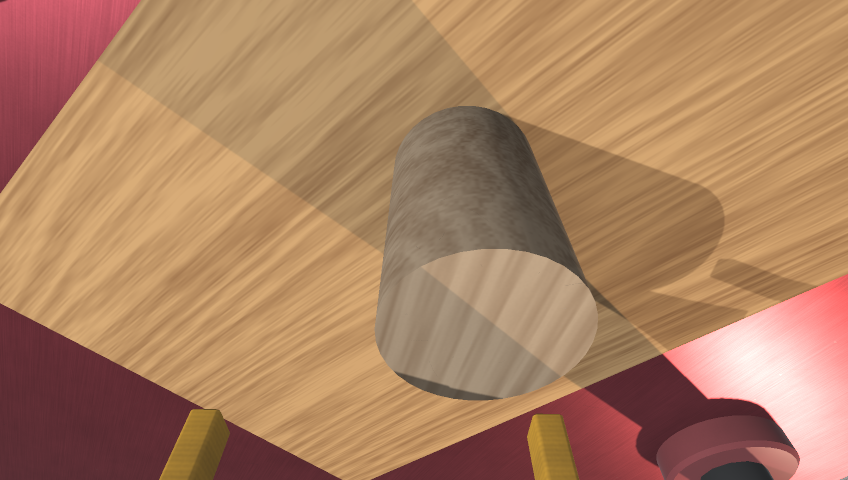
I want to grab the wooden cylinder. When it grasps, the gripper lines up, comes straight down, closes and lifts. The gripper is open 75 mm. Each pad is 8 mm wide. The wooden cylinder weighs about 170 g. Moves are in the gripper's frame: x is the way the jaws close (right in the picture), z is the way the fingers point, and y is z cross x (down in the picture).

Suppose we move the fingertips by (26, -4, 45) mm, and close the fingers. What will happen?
It's held firmly, and lifts cleanly.
